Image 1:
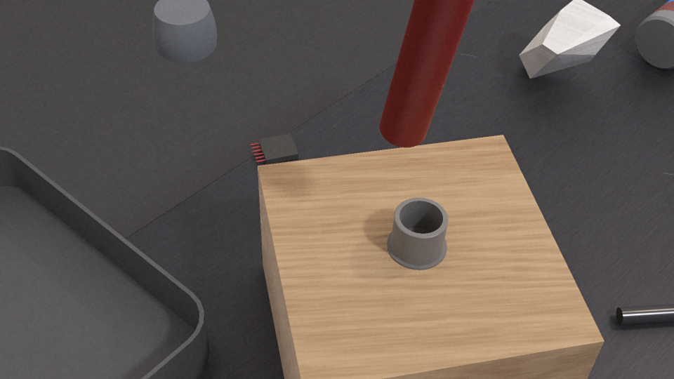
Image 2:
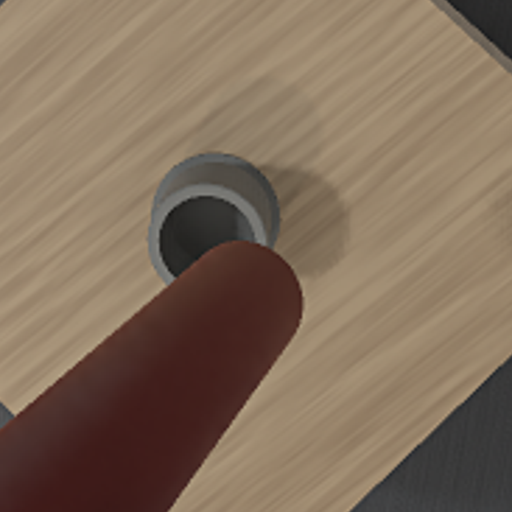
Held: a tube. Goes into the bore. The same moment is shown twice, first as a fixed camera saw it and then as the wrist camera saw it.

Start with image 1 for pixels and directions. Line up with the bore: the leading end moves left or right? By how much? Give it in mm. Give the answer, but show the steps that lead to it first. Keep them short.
Leading end at [402, 128], bore at [421, 216]
Gap along the axis ≈ 58.3 mm
Pushed straight in, it lands at [393, 214]
Its miss has a component of 28.3 px left
Scale that way ≈ 2.01 px/mm
Offset = 28.3 / 2.01 = 14.1 mm
So: Right, 14.1 mm

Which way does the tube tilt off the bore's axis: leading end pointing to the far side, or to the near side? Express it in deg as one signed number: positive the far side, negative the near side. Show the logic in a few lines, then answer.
Leading end at [402, 128]
50 mm back along its center line: [427, 51]
If it were straight, that would be at [413, 38]
The difference has a component of 9.7 px to the near side
At about 1.5 px/mm, that's 9.7 / 1.5 = 6.5 mm
Its back end leans asin(6.5 / 50) = 7° that way, so its leading end points to the far side
So: 7

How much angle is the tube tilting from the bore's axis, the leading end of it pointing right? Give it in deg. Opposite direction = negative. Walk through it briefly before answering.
Leading end at [402, 128]
50 mm back along its center line: [427, 51]
If it were straight, that would be at [413, 38]
The difference has a component of 16.1 px right
At about 2.47 px/mm, that's 16.1 / 2.47 = 6.5 mm
Its back end leans asin(6.5 / 50) = 7° that way, so its leading end points left
So: -7
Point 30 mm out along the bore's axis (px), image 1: [427, 175]
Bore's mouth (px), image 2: [206, 243]
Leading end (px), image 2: [244, 299]
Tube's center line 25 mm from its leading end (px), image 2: [207, 339]
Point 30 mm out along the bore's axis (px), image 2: [193, 285]
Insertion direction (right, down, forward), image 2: [0.14, -0.09, 0.99]
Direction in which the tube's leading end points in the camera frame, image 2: [0.31, -0.03, 0.95]
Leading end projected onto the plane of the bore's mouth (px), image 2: [261, 214]

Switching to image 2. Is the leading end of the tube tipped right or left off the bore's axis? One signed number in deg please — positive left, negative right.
-11

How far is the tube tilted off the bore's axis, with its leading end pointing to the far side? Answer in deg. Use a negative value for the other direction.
1

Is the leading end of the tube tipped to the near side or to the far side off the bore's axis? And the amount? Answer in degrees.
Far side, 1°

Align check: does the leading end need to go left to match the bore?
Yes

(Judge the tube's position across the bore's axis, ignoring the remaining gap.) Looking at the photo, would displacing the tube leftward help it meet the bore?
Yes

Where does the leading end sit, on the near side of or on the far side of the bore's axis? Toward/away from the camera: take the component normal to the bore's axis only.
Near side

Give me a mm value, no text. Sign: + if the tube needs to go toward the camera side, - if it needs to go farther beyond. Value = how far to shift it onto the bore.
-9.9
